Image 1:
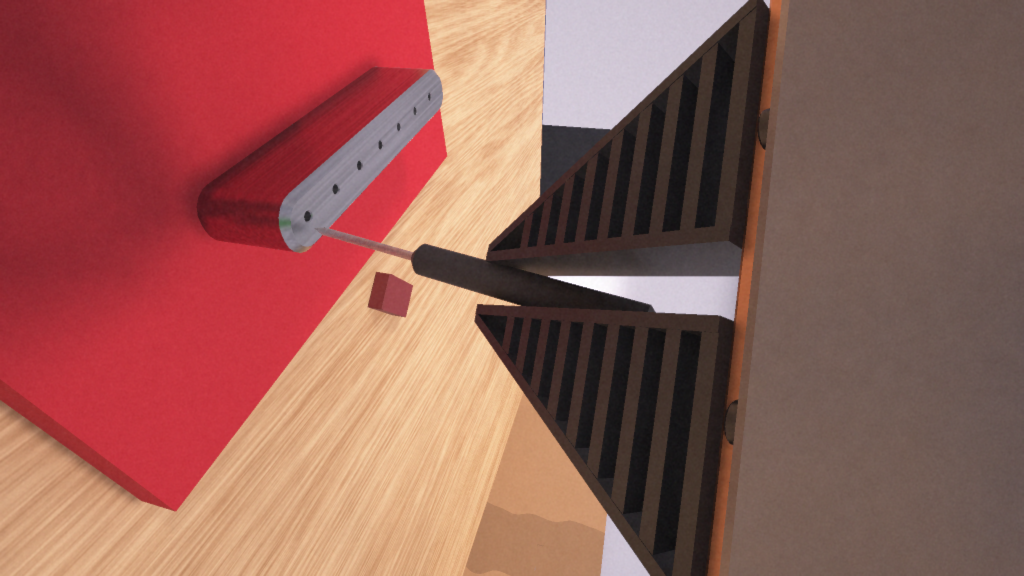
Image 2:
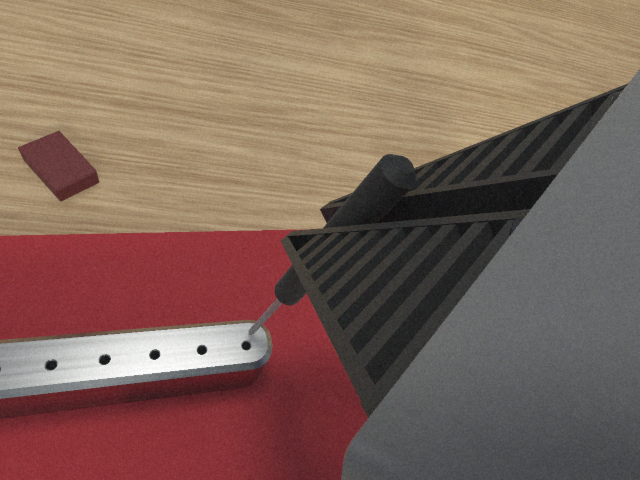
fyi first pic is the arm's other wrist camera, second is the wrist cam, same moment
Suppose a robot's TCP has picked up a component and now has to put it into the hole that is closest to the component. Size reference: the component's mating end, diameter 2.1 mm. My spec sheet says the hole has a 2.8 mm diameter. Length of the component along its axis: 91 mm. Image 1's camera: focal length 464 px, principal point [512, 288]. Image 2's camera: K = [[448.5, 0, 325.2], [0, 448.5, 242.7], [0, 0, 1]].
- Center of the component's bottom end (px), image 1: [314, 228]
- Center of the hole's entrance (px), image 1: [308, 216]
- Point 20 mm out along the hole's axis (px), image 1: [375, 225]
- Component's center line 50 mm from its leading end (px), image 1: [475, 274]
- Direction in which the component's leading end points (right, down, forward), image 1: [-0.90, -0.26, 0.36]
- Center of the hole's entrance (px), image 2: [246, 345]
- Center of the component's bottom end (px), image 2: [248, 334]
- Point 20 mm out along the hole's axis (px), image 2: [253, 323]
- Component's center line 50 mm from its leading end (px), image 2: [310, 267]
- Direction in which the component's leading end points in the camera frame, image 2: [-0.43, 0.49, 0.76]
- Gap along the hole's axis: 1.4 mm
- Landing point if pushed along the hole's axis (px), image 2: [248, 336]
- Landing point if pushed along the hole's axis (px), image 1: [310, 228]
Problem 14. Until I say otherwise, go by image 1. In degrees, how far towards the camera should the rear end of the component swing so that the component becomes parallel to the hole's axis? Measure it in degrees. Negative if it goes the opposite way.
-9
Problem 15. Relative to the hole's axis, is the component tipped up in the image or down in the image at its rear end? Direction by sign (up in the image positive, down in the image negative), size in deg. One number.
-6
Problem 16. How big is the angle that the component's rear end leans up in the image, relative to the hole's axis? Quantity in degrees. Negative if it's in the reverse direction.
-6
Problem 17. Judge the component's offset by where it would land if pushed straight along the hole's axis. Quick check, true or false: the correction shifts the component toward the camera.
True
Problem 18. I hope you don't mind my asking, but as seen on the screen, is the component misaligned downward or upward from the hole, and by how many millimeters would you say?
Downward, 3.0 mm
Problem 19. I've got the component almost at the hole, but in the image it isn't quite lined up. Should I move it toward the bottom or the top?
top
